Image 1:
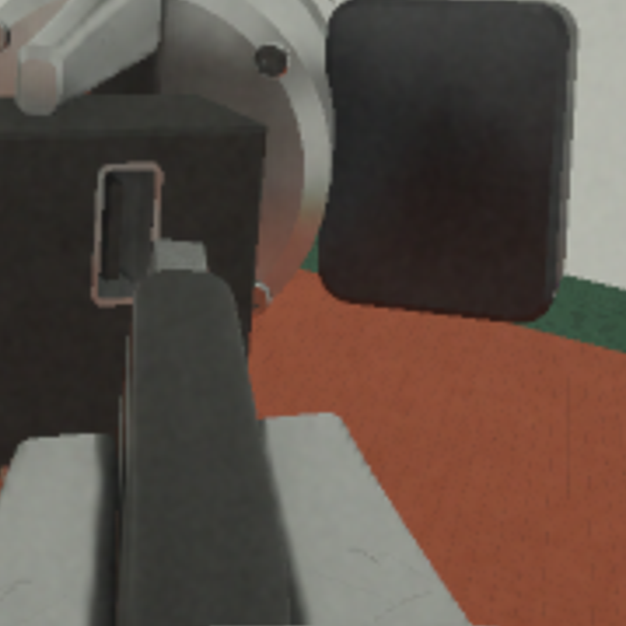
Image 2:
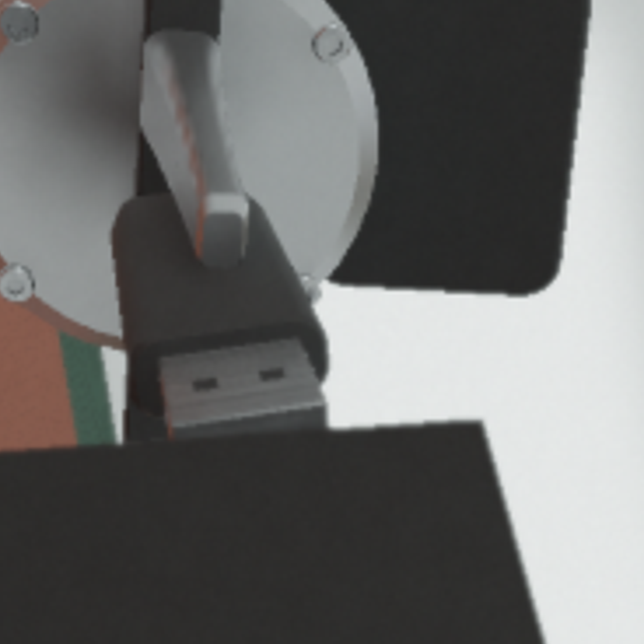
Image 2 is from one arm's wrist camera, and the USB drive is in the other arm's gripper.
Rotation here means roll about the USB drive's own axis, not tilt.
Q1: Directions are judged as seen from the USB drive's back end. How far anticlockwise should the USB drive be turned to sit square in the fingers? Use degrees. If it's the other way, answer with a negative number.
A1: 10
